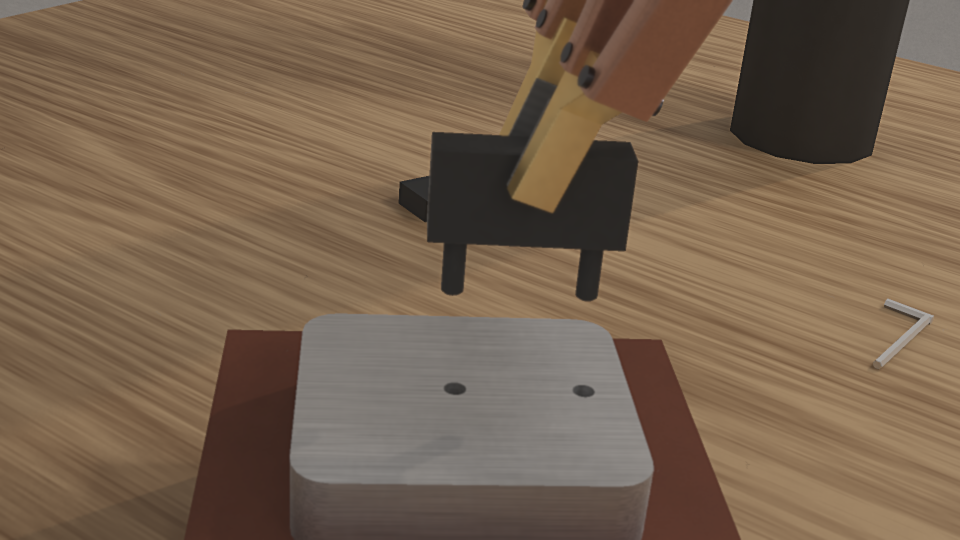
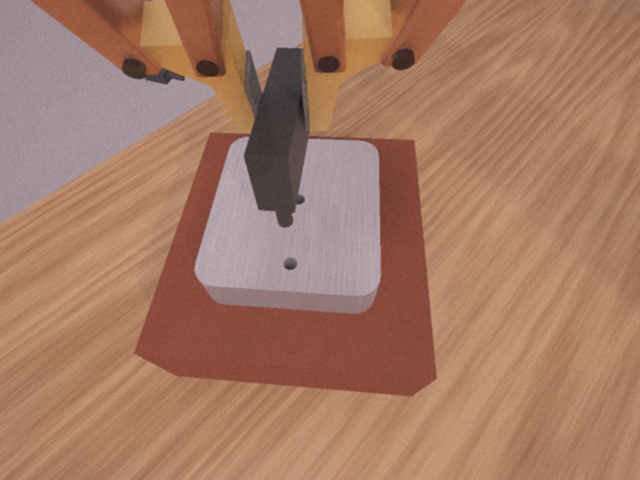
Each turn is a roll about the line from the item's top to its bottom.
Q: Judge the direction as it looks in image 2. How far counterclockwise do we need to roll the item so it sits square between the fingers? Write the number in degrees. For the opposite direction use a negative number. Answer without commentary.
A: 8
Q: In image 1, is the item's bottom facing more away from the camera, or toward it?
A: away
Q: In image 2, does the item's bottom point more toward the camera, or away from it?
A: away
